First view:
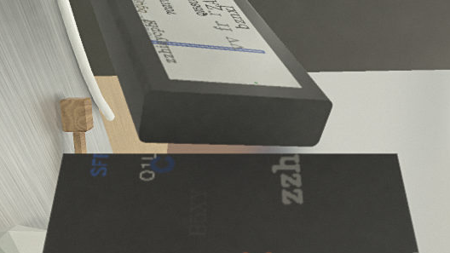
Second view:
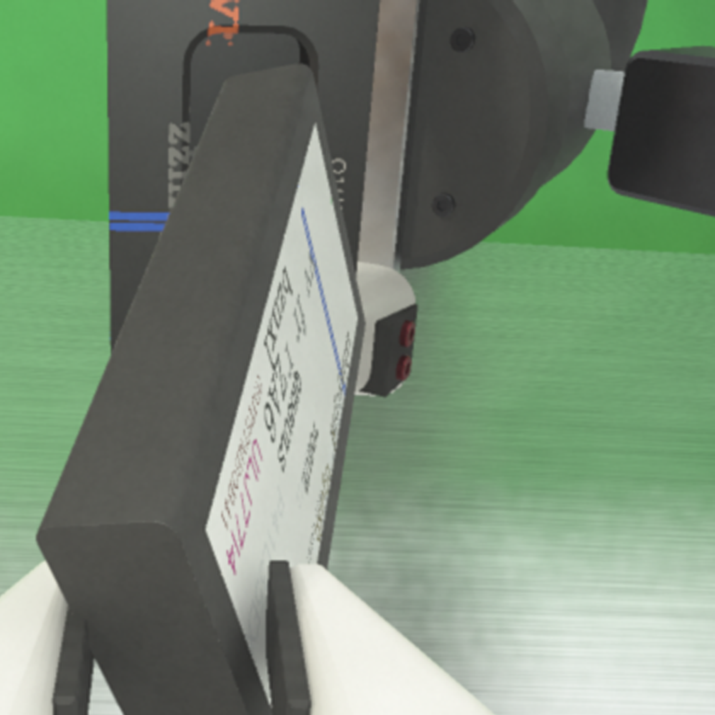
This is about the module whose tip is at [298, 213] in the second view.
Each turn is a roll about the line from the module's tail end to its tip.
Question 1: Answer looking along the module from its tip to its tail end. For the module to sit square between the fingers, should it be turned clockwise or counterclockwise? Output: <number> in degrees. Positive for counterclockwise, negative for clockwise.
+17.0
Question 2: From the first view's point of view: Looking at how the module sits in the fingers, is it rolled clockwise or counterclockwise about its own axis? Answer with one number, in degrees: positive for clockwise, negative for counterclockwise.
+17.0
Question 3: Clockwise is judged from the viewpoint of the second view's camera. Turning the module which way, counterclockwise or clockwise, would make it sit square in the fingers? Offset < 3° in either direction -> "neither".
Clockwise
